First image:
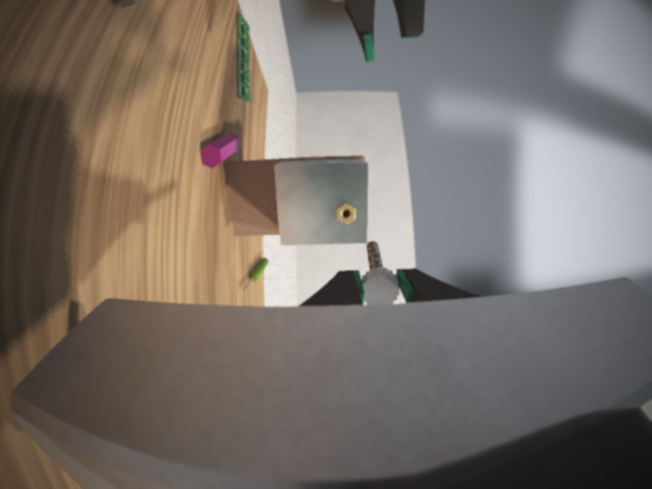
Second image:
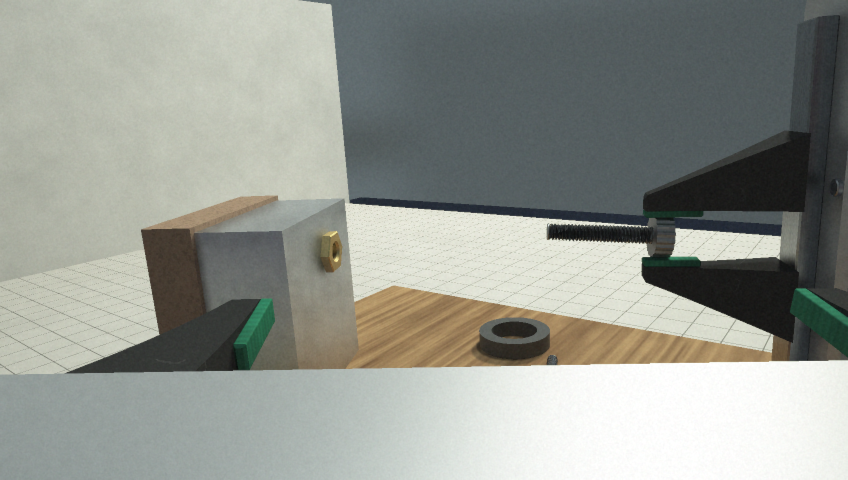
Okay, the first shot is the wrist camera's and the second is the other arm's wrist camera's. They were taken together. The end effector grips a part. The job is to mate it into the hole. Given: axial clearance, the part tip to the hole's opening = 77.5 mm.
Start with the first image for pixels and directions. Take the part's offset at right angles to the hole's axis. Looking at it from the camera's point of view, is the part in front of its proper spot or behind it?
front
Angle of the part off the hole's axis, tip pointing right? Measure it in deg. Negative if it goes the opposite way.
5
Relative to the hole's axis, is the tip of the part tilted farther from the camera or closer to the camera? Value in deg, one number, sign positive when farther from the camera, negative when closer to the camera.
-1
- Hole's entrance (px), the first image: (346, 214)
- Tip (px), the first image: (372, 246)
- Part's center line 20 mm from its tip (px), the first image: (375, 266)
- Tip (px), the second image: (547, 231)
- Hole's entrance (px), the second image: (336, 251)
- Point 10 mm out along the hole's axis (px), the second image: (361, 251)
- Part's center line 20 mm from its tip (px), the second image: (608, 233)
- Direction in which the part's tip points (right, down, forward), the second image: [-0.99, -0.04, 0.13]
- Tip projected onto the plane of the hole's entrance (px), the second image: (328, 236)
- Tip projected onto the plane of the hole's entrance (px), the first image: (356, 206)
